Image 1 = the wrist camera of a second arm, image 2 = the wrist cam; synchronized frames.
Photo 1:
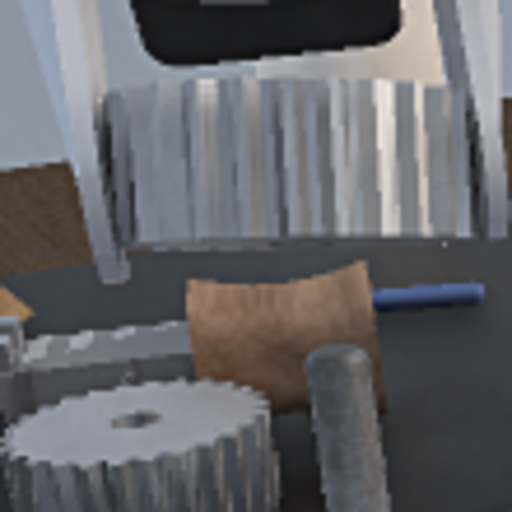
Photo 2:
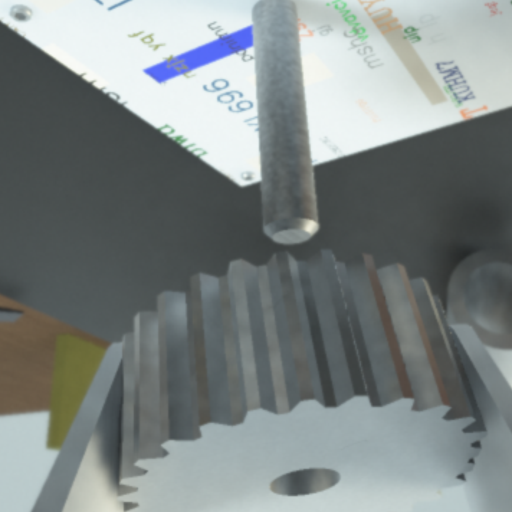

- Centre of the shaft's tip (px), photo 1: [335, 350]
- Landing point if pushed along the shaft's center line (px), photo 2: [276, 244]
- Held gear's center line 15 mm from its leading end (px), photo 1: [293, 127]
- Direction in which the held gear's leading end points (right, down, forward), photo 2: [-0.10, -0.68, 0.72]
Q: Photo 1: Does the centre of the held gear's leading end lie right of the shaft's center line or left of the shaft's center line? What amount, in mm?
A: Left, 2.4 mm
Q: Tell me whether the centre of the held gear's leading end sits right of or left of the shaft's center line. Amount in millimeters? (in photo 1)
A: Left, 2.4 mm
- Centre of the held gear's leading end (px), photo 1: [300, 243]
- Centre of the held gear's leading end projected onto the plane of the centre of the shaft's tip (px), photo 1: [318, 358]
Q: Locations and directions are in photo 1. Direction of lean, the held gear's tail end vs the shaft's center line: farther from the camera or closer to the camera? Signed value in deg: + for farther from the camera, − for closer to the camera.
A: 15
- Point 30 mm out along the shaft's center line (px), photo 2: [308, 449]
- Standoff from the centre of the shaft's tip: 15.9 mm
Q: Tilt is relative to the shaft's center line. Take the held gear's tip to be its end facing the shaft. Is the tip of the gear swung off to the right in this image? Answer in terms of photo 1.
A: No.
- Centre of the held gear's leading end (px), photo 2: [283, 346]
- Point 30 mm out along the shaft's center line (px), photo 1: [302, 130]
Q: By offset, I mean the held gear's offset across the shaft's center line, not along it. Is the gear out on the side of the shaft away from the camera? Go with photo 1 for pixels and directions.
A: No
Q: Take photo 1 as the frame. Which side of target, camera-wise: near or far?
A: Near.
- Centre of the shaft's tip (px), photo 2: [291, 236]
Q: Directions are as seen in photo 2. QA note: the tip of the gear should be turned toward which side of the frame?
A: Right
